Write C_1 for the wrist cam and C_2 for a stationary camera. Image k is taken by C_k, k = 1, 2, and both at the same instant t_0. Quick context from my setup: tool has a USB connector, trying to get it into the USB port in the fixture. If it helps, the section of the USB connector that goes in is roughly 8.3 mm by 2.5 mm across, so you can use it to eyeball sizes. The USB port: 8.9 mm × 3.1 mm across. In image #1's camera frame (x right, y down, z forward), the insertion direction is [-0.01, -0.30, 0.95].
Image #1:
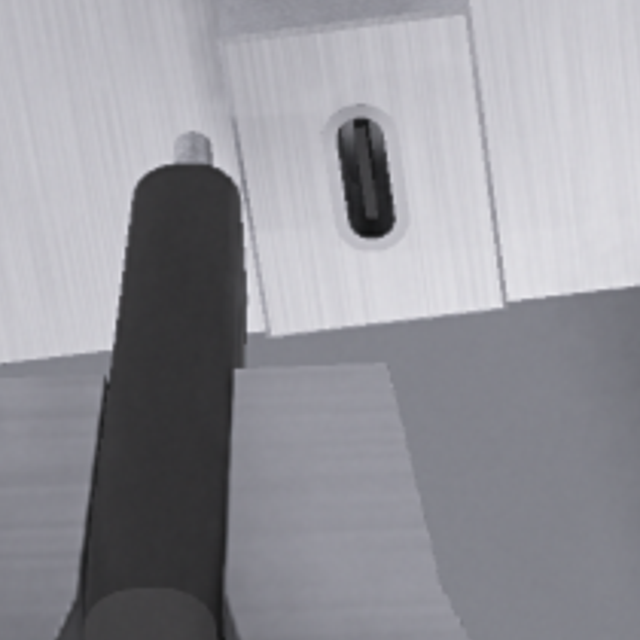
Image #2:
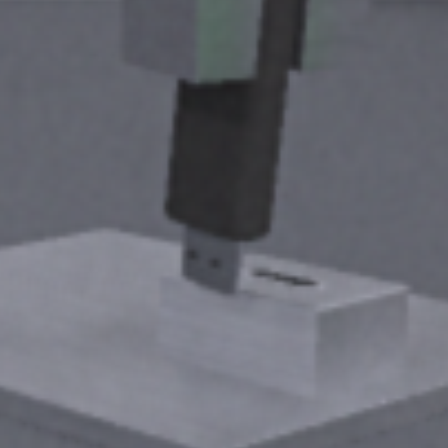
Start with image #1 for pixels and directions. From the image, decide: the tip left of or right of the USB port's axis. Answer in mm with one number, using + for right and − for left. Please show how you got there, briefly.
Tip at (195, 184), USB port at (366, 178)
Gap along the axis ≈ 0.5 mm
Pushed straight in, it lands at (196, 180)
Its miss has a component of 169.7 px left
Scale that way ≈ 15.29 px/mm
Offset = 169.7 / 15.29 = 11.1 mm
Final answer: -11.1
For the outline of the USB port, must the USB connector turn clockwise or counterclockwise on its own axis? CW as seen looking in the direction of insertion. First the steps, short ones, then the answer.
Across its tip, its midline runs from (176, 185) to (214, 183)
Matched to the USB port, that would run from (176, 186) to (214, 181)
So it's rolled about 6° clockwise
Final answer: Counterclockwise
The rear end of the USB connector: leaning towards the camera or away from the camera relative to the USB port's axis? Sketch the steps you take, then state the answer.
If it were straight, the USB connector would be seen about 28° from end-on
It's seen about 33° from end-on
Its rear end leans 33 - 28 = 5° away from the camera, so its tip points towards the camera
Final answer: Away
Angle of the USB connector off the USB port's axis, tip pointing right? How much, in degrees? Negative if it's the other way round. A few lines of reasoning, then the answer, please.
Tip at (195, 184)
30 mm back along its center line: (170, 498)
If it were straight, that would be at (164, 455)
The difference has a component of 6.8 px right
At about 19.02 px/mm, that's 6.8 / 19.02 = 0.4 mm
Its rear end leans asin(0.4 / 30) = 1° that way, so its tip points left
Final answer: -1
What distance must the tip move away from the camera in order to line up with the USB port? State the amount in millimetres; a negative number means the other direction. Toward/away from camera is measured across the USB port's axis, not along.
-0.6
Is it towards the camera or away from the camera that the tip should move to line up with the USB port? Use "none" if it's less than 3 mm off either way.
none
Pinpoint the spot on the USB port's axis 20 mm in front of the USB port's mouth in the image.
(372, 344)
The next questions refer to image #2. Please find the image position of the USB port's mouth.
(283, 278)
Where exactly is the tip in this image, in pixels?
(209, 286)
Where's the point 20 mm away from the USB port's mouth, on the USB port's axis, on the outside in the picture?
(290, 105)
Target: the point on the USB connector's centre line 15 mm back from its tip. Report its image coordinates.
(223, 156)
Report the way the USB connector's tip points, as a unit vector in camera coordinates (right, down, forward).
[-0.05, 0.96, 0.27]
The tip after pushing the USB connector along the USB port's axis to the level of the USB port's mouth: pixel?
(209, 290)
